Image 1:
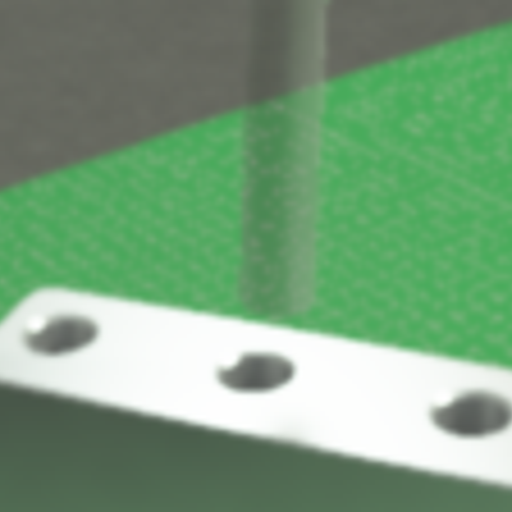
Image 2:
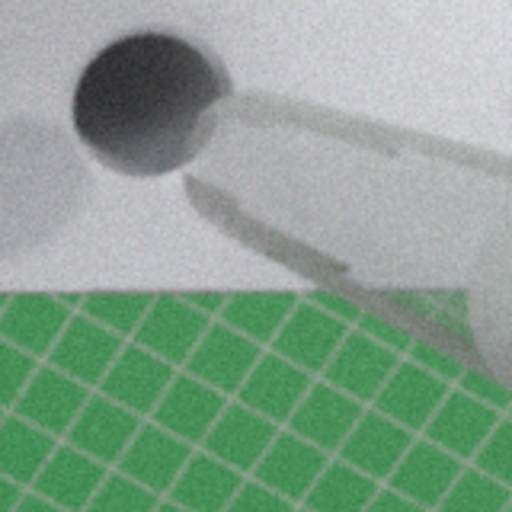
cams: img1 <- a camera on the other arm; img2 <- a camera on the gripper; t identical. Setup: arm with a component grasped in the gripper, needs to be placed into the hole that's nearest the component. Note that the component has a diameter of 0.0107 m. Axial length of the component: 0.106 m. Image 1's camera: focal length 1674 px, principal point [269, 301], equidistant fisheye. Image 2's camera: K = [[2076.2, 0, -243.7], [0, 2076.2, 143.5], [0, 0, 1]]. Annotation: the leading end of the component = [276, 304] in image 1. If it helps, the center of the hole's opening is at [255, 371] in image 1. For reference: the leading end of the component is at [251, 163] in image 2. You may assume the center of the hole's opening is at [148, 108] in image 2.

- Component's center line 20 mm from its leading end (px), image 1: [281, 175]
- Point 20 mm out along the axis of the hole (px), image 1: [246, 257]
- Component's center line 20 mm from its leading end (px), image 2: [344, 200]
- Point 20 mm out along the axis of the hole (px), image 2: [209, 180]
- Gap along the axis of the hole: 13 mm
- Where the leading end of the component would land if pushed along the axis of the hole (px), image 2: [208, 117]
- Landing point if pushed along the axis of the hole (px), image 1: [281, 379]
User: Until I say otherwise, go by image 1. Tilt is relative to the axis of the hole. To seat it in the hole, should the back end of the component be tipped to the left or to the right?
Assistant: left
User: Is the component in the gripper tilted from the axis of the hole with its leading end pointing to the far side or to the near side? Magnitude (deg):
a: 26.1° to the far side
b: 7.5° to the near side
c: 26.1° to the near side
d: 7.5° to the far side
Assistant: b
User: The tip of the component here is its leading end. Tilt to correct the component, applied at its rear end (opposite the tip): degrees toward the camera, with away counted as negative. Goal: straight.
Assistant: 7.5°
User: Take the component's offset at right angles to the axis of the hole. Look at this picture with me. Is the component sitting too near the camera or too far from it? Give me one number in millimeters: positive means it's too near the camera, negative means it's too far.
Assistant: +3 mm
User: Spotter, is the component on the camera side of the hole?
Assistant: Yes
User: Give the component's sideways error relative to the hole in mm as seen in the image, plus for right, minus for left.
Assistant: +4 mm
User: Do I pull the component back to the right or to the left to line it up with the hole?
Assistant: left
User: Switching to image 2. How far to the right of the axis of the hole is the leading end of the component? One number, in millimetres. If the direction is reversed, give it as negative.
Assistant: 5
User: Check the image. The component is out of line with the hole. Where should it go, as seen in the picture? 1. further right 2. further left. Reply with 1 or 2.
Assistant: 2
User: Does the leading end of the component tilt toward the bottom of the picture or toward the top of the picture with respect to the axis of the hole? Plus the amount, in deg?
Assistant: 9.0° down
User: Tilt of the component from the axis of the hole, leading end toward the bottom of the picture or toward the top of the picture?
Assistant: Down
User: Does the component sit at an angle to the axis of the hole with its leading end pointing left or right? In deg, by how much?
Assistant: 1.5° left
